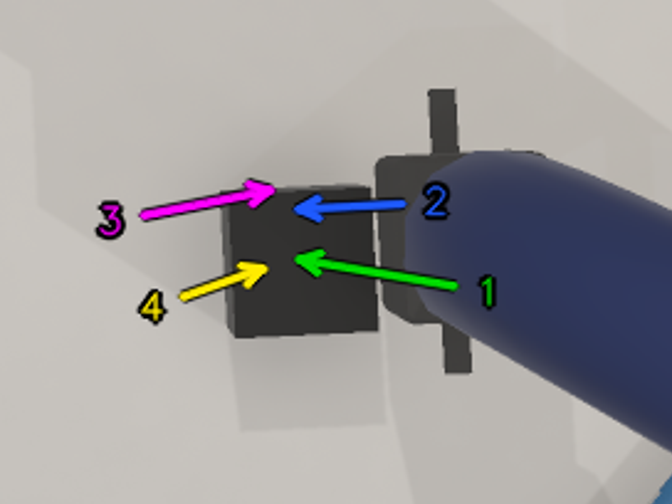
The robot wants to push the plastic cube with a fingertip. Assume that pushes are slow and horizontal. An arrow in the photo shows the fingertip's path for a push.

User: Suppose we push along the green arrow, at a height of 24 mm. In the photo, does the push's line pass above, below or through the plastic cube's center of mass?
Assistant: Through it

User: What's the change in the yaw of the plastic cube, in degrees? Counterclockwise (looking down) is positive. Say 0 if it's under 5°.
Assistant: 0
